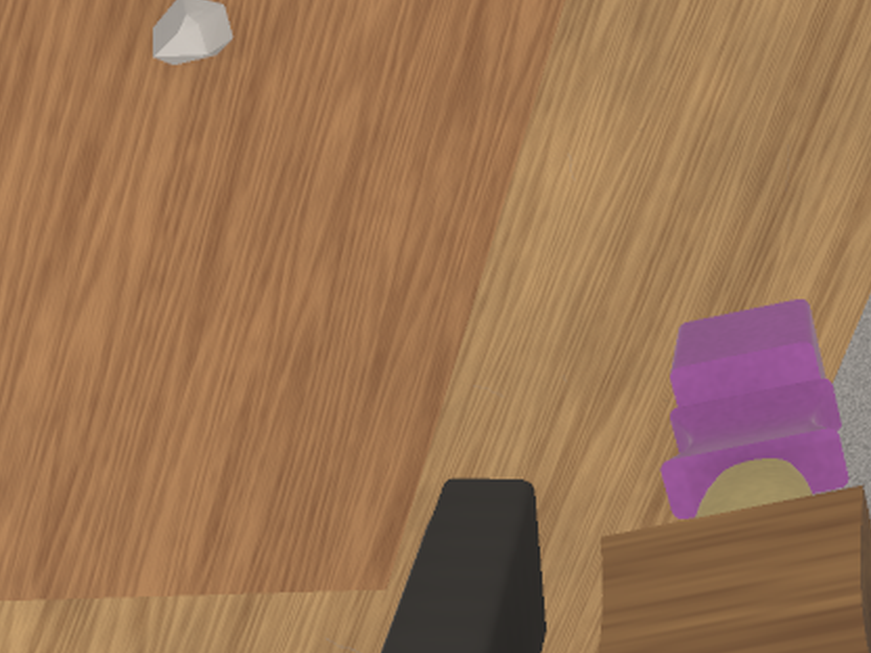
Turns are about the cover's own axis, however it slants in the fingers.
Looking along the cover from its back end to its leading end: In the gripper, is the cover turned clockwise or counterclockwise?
Counterclockwise
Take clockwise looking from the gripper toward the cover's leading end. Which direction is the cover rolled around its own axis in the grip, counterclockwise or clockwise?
Counterclockwise
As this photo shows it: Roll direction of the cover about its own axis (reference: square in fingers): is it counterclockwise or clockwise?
Counterclockwise
